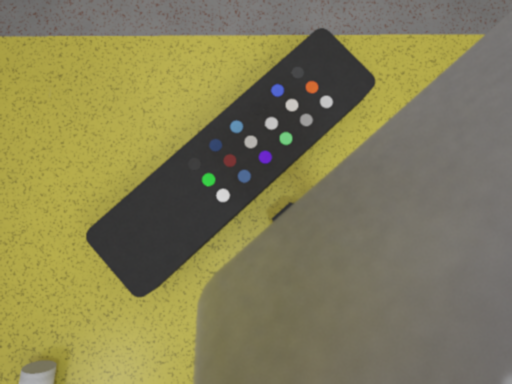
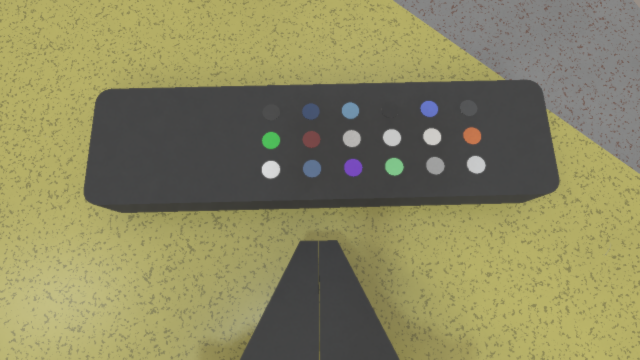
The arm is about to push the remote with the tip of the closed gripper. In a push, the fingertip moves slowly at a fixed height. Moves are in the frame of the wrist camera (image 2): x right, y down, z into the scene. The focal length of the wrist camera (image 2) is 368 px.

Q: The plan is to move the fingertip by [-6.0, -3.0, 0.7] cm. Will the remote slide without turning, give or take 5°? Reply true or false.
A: false

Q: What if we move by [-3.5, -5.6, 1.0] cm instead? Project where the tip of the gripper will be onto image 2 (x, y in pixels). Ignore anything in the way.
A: [233, 113]
